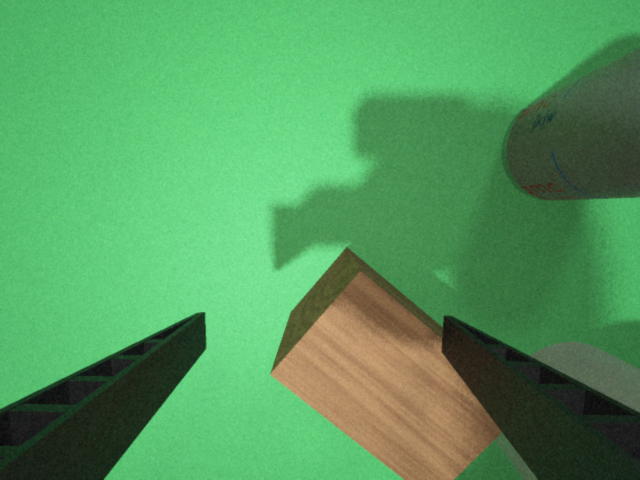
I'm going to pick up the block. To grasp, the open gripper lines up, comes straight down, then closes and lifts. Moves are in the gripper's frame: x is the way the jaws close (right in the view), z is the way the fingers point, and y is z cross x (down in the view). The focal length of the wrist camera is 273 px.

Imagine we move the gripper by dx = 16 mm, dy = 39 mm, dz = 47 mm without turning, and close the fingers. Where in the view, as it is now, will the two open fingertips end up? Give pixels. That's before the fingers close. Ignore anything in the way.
(269, 357) and (431, 360)

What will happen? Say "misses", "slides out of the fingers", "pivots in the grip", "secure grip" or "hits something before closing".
hits something before closing

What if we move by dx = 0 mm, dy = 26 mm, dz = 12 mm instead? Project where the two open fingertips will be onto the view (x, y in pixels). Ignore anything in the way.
(218, 372) and (427, 375)

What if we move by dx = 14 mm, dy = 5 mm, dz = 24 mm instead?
(255, 320) and (449, 322)
